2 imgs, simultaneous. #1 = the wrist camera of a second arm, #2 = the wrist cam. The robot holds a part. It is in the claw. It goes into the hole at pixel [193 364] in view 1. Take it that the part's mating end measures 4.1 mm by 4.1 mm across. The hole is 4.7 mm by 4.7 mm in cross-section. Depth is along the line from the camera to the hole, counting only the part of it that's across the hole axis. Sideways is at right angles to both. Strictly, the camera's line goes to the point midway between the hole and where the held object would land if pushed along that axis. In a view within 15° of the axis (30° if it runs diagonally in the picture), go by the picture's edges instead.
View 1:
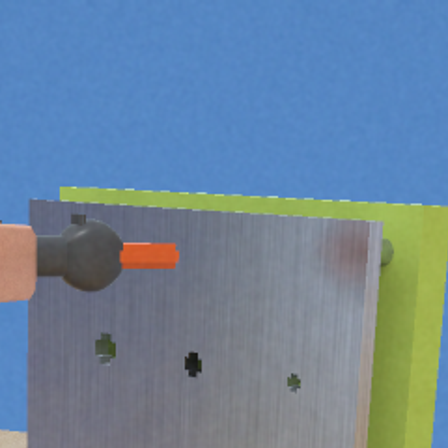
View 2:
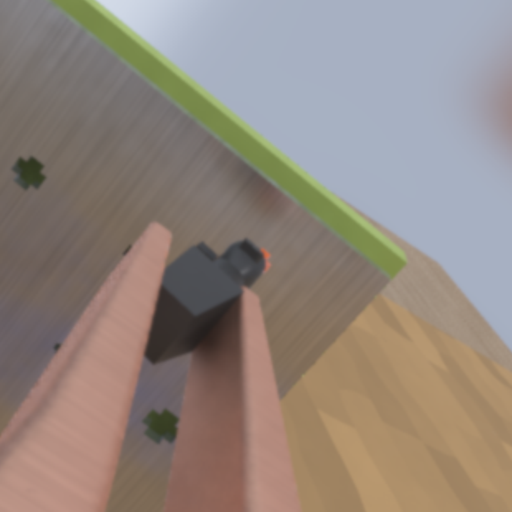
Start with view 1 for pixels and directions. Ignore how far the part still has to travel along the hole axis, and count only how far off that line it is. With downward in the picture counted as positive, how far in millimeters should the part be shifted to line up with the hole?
+19.7 mm

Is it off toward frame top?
Yes

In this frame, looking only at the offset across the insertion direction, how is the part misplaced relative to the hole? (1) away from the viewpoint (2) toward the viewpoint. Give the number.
2

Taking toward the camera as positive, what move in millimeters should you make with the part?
-19.4 mm

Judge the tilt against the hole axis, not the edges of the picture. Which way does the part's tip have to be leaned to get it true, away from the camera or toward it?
Away

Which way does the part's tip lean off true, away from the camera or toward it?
Toward
